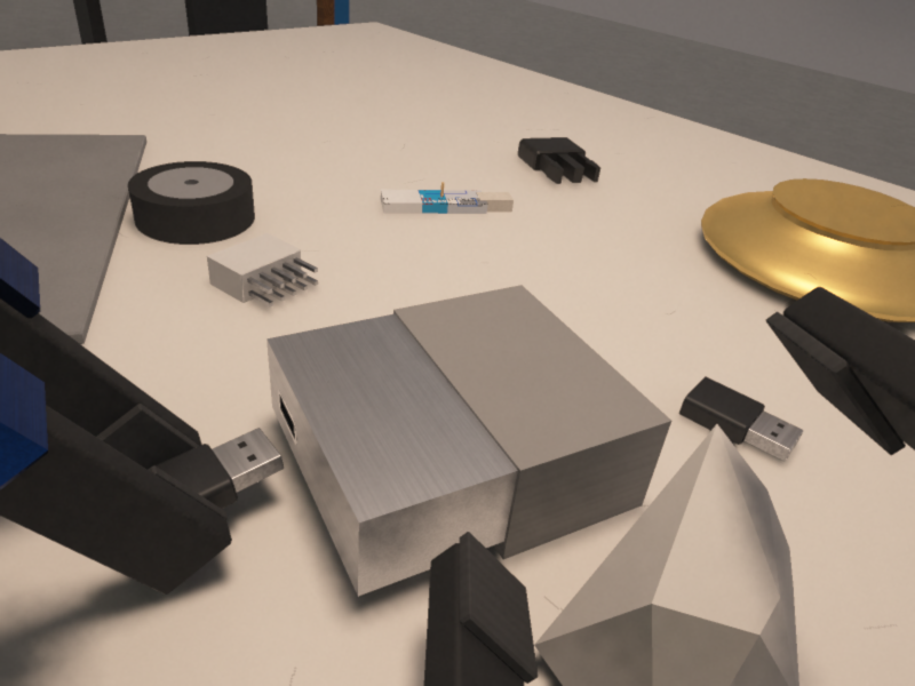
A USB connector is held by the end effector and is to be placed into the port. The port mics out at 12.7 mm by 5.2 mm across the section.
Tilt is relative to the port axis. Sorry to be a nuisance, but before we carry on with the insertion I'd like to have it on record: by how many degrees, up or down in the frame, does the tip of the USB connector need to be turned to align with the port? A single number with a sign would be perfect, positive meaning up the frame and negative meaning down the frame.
-11°
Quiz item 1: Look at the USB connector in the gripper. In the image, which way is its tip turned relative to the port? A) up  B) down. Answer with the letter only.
A
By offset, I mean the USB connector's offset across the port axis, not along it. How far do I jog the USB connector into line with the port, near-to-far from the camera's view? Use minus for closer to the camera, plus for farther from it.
+4.0 mm
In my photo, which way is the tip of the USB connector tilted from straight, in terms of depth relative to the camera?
Away from the camera
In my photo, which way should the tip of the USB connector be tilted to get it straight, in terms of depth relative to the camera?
Toward the camera
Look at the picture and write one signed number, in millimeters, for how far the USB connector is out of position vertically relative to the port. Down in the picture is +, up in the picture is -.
+6.3 mm
